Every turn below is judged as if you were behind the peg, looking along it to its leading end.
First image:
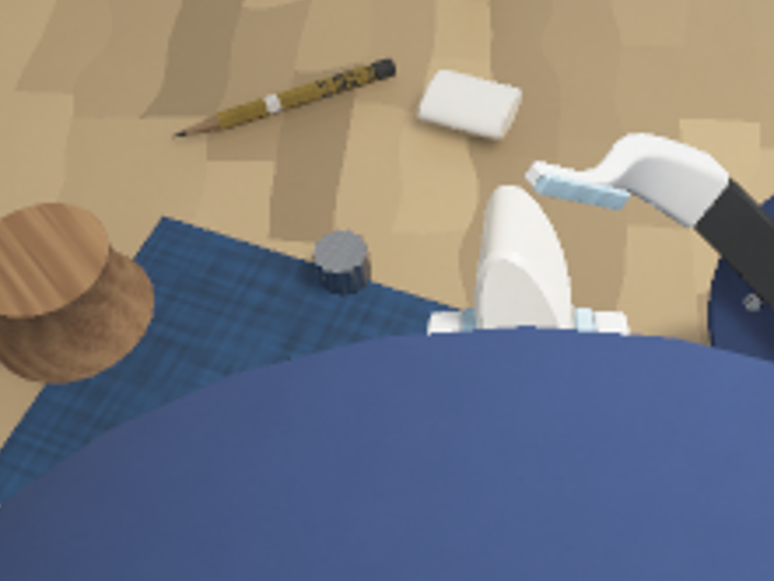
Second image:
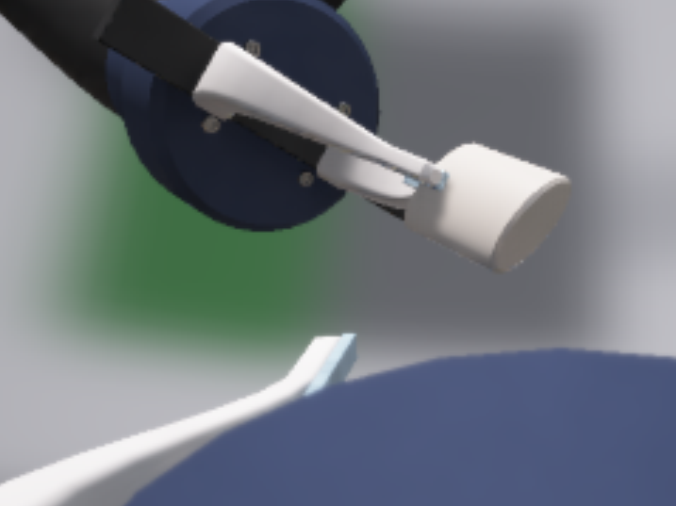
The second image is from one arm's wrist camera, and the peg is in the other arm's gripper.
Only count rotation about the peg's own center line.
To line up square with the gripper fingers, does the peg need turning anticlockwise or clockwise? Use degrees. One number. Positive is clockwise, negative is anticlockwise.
16.1
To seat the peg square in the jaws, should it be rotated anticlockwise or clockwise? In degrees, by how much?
16.1° clockwise
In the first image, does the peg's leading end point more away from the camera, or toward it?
away
